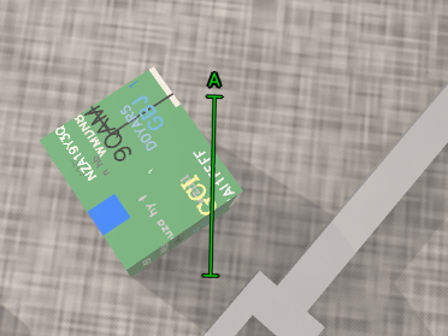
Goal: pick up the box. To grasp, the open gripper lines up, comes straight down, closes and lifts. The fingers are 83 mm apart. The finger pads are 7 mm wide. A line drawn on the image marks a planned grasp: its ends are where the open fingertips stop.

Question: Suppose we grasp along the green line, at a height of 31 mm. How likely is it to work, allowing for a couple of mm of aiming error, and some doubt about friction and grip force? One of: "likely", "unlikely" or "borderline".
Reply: unlikely
